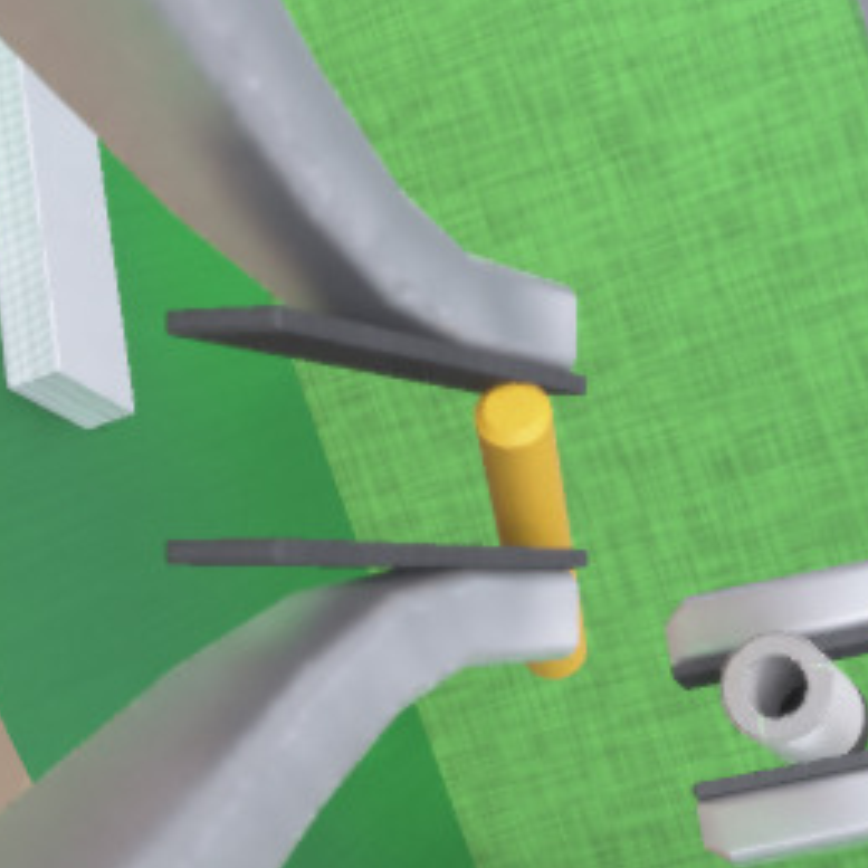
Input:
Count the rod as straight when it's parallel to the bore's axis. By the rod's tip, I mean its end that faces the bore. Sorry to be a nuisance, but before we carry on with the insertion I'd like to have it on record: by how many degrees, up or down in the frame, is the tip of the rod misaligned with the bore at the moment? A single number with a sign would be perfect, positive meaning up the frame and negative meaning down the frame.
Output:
-17°
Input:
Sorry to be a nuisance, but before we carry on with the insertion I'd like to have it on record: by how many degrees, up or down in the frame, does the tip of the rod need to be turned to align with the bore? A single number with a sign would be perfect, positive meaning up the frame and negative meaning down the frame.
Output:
+17°
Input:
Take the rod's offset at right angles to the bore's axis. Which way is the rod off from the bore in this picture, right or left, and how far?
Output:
Left, 12.7 mm
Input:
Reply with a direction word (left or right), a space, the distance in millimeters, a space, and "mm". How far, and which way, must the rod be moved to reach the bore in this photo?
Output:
right 12.7 mm
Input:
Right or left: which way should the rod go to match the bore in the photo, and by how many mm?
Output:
Right, 12.7 mm
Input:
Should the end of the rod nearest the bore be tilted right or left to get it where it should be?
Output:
right
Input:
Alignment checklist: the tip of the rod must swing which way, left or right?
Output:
right
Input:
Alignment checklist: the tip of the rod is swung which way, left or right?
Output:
left
